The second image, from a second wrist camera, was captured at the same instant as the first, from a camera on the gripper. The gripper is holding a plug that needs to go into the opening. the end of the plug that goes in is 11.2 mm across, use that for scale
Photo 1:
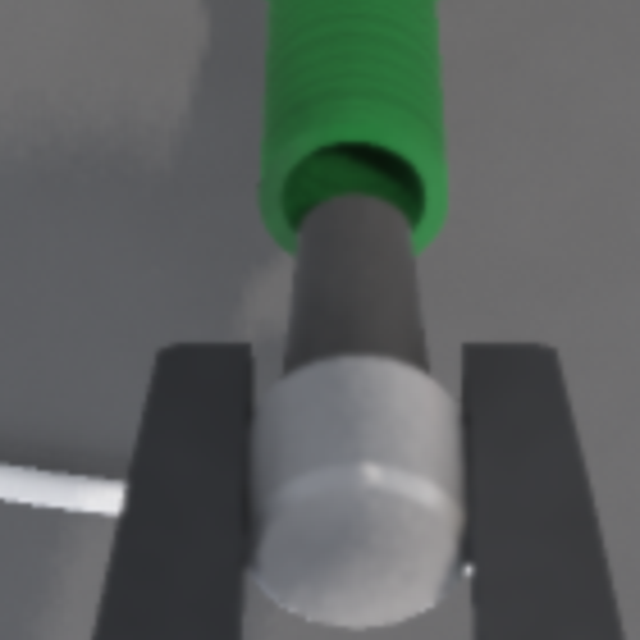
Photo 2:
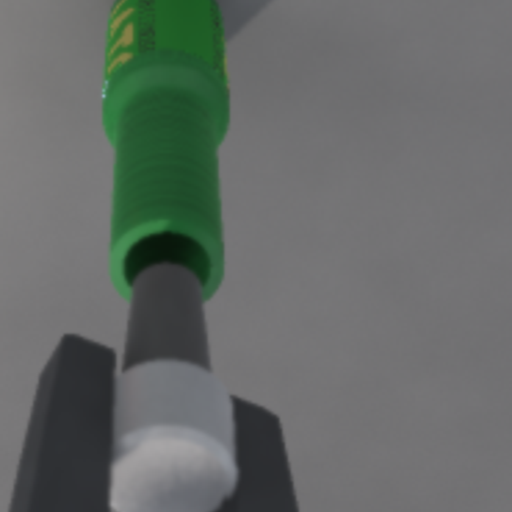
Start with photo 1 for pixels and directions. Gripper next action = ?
It's lined up and straight, so slide it straight in.
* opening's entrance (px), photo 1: [353, 200]
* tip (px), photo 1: [354, 240]
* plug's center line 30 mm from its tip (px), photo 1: [357, 505]
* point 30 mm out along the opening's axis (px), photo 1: [355, 451]
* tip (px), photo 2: [166, 291]
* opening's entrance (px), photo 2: [166, 267]
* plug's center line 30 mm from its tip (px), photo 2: [166, 451]
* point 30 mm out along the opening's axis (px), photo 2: [167, 419]
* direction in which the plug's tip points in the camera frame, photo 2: [0.01, -0.54, 0.84]
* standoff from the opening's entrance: 5 mm
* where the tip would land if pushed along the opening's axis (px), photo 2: [166, 267]
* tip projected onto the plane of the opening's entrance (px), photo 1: [354, 200]
